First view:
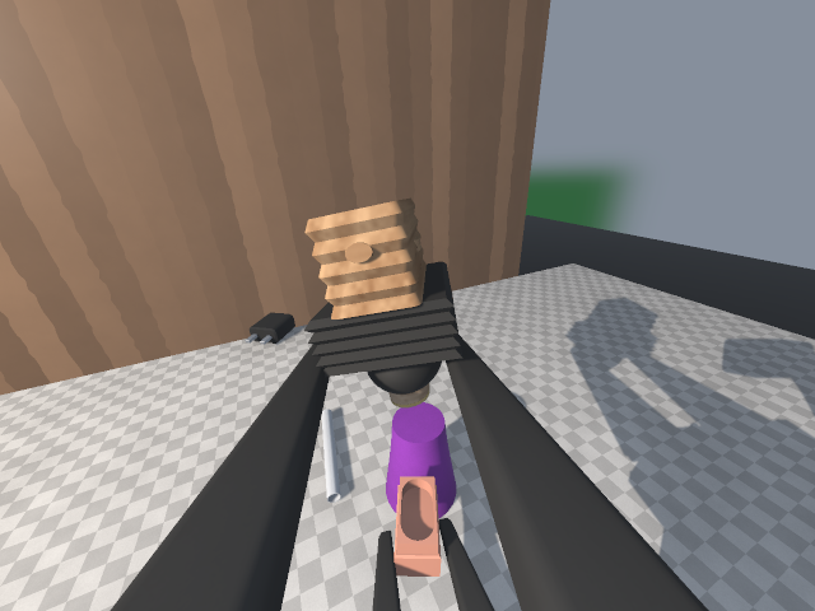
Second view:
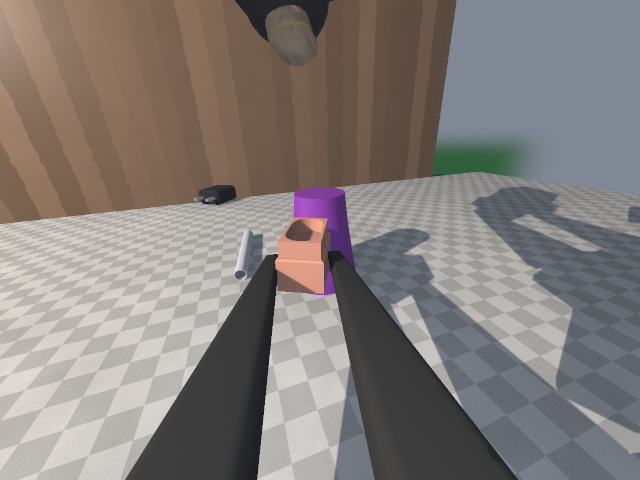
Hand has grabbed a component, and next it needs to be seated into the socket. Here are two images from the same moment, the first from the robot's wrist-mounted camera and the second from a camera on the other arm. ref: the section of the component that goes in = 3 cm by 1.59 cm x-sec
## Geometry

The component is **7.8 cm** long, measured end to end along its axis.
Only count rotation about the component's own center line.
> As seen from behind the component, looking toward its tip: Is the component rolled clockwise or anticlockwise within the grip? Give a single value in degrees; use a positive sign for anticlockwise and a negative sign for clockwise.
-9
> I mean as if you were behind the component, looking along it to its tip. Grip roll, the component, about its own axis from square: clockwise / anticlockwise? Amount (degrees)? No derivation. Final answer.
clockwise, 9°
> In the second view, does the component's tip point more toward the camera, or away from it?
toward
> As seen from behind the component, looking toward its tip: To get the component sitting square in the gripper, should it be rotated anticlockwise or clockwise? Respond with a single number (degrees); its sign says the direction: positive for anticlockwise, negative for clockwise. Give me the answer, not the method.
9
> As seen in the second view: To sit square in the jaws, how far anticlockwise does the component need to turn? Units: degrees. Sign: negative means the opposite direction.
-9
